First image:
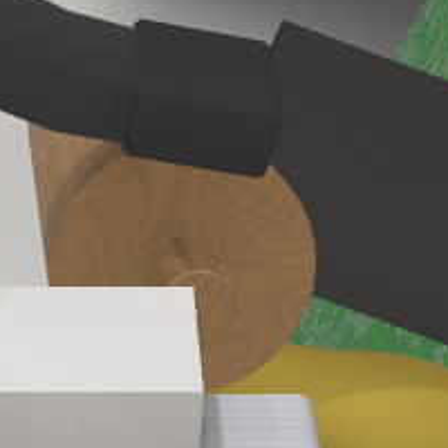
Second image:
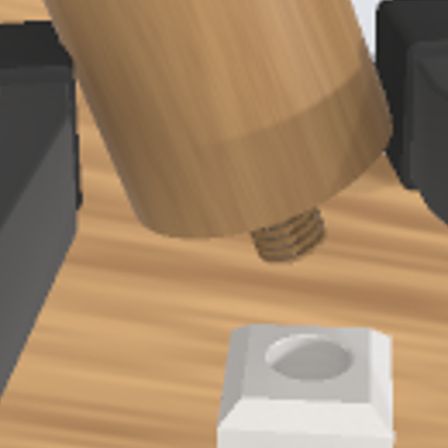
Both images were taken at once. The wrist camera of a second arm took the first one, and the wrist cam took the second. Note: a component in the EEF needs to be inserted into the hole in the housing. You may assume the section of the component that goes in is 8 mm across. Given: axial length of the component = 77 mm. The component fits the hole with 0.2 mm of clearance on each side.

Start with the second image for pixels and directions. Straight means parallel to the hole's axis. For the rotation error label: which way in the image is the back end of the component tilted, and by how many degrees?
Left, 18.8°
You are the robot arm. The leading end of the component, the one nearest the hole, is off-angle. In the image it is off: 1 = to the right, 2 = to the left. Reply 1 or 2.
1
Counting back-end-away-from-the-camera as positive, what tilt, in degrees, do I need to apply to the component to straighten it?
4.5 degrees
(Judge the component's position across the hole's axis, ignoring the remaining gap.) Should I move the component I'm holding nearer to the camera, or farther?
I should move it nearer.
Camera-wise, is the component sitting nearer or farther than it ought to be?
farther
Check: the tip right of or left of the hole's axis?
left
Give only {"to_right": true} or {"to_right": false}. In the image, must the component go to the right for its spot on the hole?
{"to_right": true}
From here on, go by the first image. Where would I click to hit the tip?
[199, 307]
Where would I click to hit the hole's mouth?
[95, 342]
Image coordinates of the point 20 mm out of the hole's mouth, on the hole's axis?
[94, 217]
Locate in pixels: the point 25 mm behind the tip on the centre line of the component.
[164, 231]
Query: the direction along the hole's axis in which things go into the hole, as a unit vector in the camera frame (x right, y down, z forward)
[0.00, 0.59, -0.81]
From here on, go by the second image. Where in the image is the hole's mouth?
[309, 357]
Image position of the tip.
[293, 244]
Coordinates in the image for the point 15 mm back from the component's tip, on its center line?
[247, 127]
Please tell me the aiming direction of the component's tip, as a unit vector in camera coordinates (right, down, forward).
[0.39, 0.82, 0.43]
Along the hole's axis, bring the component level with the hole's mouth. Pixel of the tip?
[292, 306]
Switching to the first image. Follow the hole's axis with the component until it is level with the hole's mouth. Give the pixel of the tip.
[204, 360]
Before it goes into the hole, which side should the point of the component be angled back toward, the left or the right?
It should be angled back toward the left.
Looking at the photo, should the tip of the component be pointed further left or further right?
It should be pointed further left.
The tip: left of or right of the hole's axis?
right
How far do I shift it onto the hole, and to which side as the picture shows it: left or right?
10.1 mm to the left
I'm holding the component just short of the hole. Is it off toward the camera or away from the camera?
It's off away from the camera.
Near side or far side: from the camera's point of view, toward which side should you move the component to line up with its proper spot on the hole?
Near side
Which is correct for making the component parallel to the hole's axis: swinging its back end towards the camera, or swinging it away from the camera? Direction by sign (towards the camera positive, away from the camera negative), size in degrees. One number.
18.4
